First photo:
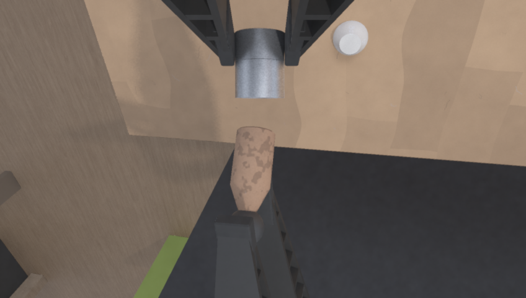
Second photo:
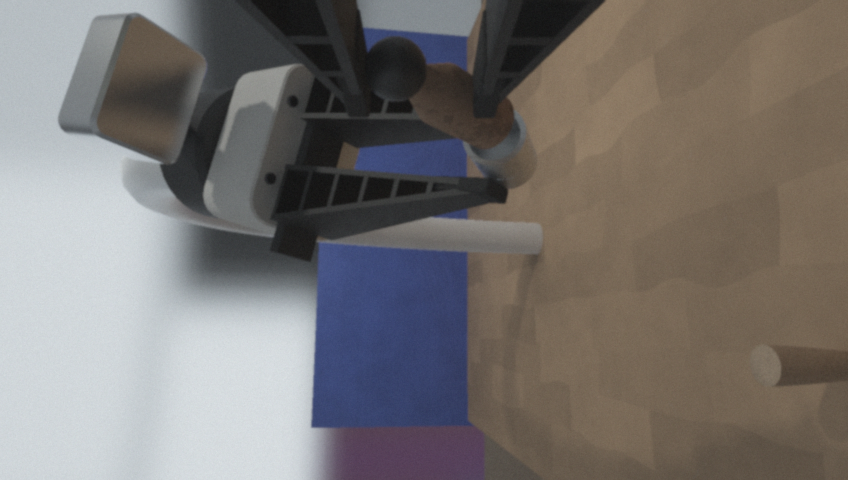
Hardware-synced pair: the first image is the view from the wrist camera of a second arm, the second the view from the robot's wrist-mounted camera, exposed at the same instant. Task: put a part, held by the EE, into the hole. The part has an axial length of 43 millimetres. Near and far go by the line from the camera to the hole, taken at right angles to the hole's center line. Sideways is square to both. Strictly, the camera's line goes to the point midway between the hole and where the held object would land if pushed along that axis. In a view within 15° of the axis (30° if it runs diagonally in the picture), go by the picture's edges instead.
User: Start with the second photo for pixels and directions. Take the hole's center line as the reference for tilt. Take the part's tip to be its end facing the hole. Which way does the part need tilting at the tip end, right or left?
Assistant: Left
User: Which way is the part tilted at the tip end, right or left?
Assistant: Right
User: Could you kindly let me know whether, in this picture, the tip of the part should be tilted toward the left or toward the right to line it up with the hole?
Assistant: The tip should be tilted toward the left.
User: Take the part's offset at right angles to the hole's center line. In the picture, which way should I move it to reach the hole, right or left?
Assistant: left
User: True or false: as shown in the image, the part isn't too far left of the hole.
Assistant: True
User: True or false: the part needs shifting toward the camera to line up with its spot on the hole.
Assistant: False
